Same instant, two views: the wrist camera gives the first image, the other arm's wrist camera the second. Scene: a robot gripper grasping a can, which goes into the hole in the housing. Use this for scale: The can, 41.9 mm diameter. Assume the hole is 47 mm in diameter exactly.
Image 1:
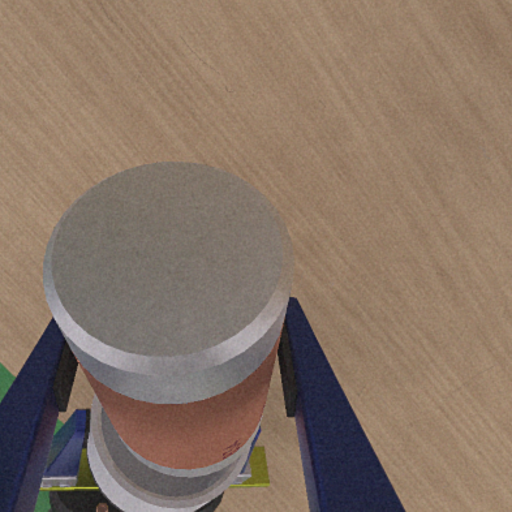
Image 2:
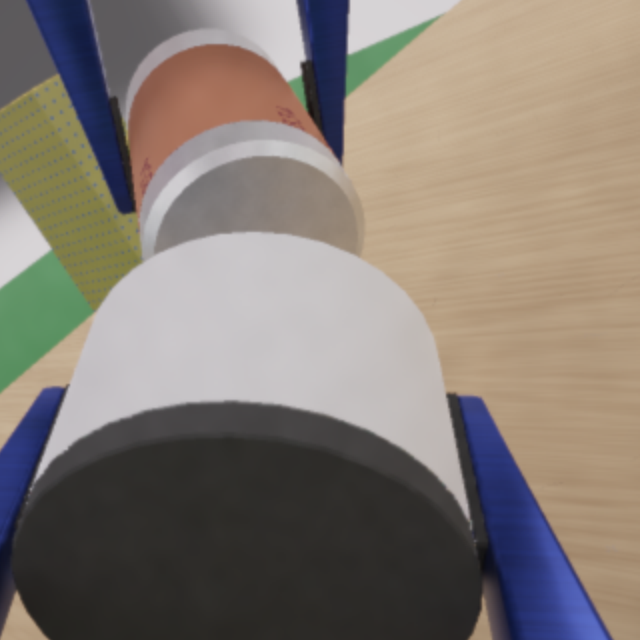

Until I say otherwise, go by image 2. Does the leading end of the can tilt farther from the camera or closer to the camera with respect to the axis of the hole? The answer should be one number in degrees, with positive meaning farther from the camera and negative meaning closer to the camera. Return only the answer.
-3
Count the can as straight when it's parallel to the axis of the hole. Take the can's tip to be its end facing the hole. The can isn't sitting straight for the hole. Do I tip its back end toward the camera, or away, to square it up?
Toward
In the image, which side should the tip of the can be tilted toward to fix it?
Left
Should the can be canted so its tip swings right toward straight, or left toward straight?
Left
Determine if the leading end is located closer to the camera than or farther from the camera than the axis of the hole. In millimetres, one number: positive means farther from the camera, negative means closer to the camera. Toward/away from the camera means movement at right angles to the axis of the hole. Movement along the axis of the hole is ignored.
-3.0
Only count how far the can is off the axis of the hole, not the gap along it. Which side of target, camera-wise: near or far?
Near.
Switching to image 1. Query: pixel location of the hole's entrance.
[173, 415]
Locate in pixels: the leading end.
[186, 395]
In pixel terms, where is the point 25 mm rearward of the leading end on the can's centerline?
[181, 360]
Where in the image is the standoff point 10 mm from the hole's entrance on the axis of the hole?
[178, 406]
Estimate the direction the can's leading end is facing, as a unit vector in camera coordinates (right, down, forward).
[0.09, 0.61, 0.79]
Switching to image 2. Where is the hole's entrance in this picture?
[259, 381]
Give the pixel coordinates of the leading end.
[257, 250]
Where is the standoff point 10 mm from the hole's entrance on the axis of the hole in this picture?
[263, 339]
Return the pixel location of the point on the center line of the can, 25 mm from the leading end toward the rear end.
[235, 190]
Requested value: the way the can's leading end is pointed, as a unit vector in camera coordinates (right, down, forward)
[0.16, 0.52, -0.84]
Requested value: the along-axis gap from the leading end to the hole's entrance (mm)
31.6
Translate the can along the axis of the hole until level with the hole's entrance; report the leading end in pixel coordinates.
[245, 365]
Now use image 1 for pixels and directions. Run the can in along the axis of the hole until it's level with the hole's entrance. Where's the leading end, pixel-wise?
[167, 425]
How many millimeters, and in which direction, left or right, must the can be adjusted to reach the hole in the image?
1.9 mm, right
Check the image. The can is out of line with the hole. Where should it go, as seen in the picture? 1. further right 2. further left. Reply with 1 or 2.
1
